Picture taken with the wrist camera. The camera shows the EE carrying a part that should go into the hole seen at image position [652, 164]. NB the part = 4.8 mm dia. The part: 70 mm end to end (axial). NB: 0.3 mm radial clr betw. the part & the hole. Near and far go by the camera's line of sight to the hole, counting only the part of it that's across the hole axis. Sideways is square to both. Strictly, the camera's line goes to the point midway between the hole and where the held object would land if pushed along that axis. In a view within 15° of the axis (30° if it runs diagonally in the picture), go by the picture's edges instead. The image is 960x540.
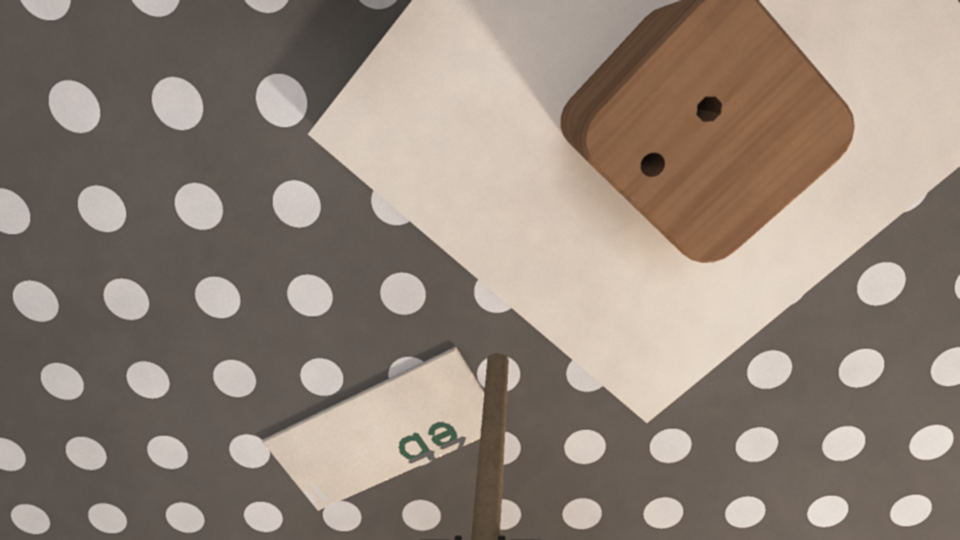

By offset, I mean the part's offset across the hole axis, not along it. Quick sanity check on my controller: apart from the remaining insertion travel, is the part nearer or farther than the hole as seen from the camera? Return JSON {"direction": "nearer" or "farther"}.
{"direction": "farther"}

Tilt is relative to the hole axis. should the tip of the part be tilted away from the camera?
yes

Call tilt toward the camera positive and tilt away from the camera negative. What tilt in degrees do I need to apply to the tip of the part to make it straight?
-17°

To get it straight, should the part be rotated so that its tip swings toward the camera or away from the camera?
Away from the camera

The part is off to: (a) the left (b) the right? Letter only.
a

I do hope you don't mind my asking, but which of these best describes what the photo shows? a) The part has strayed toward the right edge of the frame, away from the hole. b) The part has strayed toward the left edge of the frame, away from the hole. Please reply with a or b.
b

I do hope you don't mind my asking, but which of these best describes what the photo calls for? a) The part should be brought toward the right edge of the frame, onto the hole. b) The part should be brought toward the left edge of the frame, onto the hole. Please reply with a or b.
a

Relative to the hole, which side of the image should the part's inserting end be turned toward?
Left

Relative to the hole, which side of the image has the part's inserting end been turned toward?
Right

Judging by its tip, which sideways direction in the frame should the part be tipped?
Left
